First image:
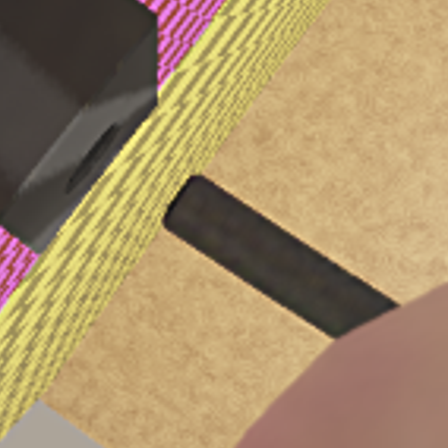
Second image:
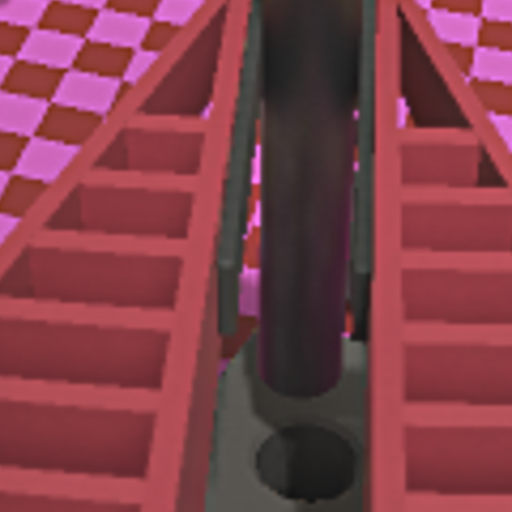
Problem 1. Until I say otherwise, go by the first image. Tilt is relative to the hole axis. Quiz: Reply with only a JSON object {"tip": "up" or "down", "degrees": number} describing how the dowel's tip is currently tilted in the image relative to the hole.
{"tip": "down", "degrees": 3}

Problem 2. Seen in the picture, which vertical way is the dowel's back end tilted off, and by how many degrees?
Up, 3°

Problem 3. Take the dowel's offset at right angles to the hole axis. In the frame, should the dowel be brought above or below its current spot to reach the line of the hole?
Below

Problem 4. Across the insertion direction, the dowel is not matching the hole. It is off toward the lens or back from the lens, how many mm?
Back from the lens, 1.6 mm.

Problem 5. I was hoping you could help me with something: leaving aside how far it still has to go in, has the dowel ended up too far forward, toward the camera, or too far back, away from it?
back
